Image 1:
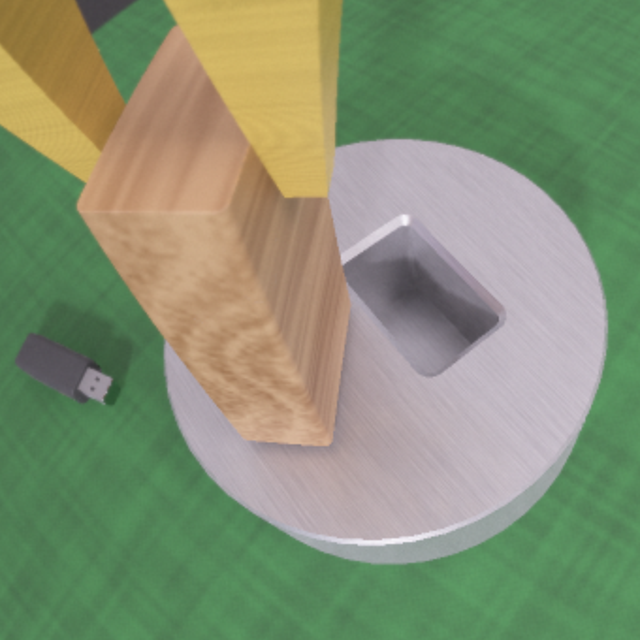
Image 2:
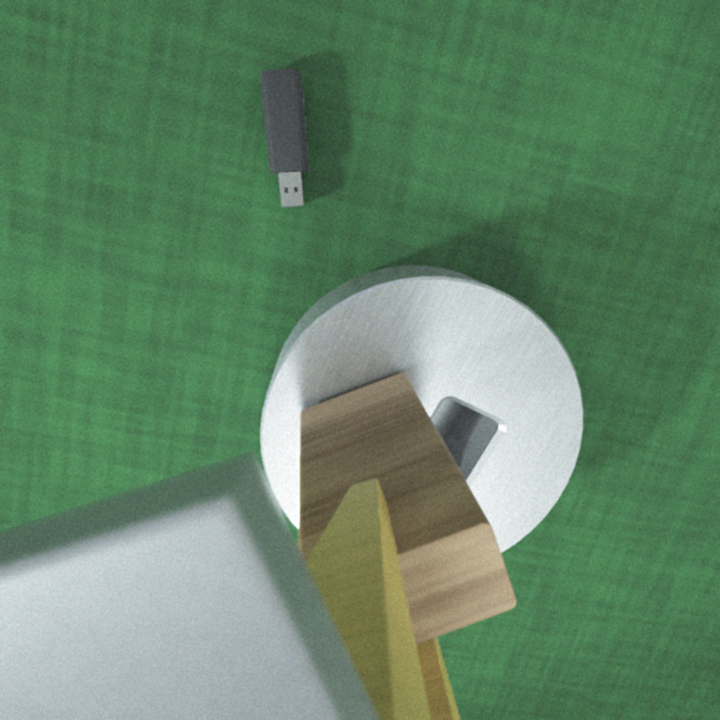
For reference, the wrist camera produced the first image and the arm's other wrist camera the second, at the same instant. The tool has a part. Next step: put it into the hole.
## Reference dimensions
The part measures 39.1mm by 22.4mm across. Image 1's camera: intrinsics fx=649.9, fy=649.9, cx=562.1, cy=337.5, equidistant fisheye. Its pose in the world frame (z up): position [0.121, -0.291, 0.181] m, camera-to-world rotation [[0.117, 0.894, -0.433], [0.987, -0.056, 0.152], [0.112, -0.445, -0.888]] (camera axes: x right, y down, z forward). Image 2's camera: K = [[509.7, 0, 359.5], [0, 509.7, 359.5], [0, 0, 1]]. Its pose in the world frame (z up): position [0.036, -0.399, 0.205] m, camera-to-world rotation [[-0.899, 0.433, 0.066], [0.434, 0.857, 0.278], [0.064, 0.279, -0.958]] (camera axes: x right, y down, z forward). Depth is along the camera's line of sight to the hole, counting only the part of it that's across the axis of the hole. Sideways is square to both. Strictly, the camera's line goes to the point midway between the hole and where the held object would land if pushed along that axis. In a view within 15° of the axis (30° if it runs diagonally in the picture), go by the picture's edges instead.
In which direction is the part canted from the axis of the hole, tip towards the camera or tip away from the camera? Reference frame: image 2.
Towards
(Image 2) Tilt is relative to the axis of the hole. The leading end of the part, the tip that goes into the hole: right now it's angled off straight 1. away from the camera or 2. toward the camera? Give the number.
2
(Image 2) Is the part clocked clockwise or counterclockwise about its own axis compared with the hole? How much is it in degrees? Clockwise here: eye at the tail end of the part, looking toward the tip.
43° clockwise
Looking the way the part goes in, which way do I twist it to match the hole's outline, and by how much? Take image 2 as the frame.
Counterclockwise, 43°
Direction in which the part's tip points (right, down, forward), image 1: [-0.16, 0.47, 0.87]
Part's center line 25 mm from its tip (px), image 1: [273, 314]
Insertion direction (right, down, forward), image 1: [-0.11, 0.45, 0.89]
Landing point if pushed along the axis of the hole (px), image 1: [299, 370]
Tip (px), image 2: [362, 419]
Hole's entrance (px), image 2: [447, 458]
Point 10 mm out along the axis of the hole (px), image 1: [412, 269]
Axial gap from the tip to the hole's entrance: 2.4 mm
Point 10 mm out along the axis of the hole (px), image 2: [454, 472]
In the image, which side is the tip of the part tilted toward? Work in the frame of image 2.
Left
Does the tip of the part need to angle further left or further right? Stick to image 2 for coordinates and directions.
Further right
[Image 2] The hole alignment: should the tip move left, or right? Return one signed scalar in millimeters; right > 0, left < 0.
+24.0
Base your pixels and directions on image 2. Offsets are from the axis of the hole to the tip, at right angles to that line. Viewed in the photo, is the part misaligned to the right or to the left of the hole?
Left
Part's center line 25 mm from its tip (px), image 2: [371, 454]
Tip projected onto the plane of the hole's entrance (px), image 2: [361, 416]
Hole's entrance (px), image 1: [415, 290]
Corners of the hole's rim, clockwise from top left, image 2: [446, 398], [503, 425], [448, 514], [392, 491]
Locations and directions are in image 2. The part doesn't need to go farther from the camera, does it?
Yes, it does.
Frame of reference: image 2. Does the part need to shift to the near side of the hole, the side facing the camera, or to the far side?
far
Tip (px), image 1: [296, 366]
